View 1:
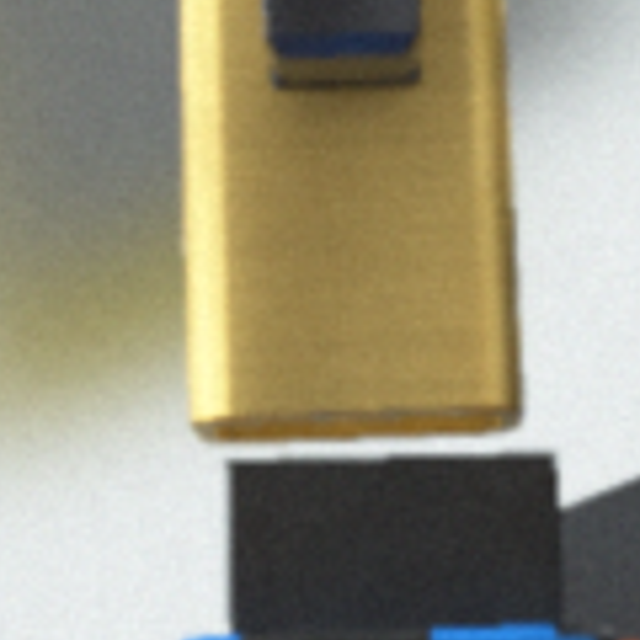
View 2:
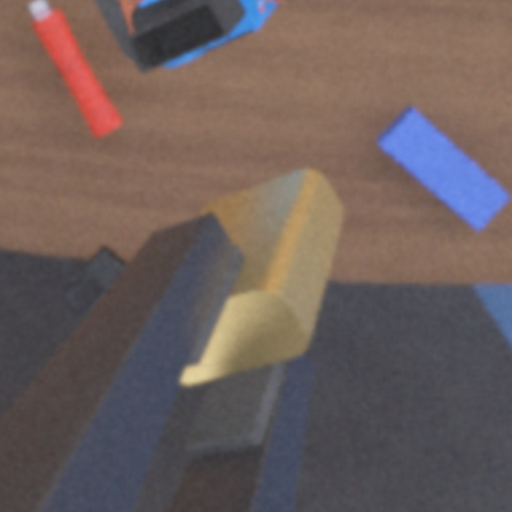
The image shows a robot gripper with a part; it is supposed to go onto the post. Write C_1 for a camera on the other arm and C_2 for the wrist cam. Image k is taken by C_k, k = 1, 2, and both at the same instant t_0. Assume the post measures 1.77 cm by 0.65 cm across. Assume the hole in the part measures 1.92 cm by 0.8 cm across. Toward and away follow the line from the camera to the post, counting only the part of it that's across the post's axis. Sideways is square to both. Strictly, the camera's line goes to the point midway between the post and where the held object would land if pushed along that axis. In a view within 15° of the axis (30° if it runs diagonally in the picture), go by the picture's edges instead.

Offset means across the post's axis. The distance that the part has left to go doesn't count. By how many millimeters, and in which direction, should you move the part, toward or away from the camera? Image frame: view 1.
30.8 mm toward the camera
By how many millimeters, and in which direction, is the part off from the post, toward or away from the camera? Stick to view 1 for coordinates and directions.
30.8 mm away from the camera
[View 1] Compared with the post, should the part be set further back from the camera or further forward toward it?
Further forward
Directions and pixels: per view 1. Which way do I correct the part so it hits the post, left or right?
right
